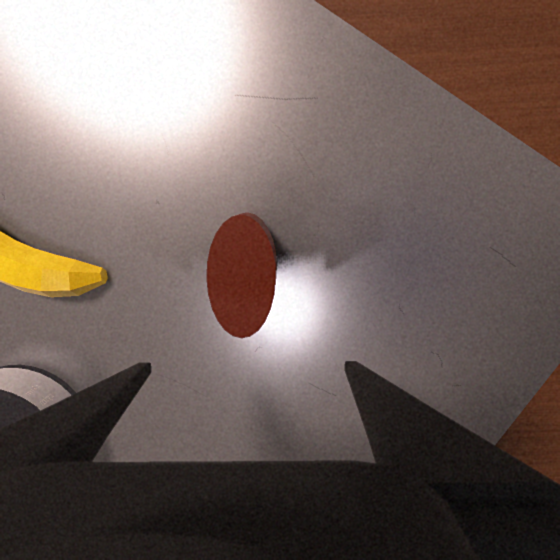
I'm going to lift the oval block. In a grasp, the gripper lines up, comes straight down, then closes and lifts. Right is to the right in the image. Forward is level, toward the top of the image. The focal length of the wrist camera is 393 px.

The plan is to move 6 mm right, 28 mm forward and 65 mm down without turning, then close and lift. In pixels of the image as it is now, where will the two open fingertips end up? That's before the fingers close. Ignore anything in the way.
(199, 267) and (339, 266)

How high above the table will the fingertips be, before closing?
22 mm

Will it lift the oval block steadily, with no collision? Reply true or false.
true

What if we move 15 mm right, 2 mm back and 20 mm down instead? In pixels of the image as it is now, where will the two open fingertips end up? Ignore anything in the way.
(200, 351) and (371, 350)

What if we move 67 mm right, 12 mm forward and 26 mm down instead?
(318, 318) and (486, 317)
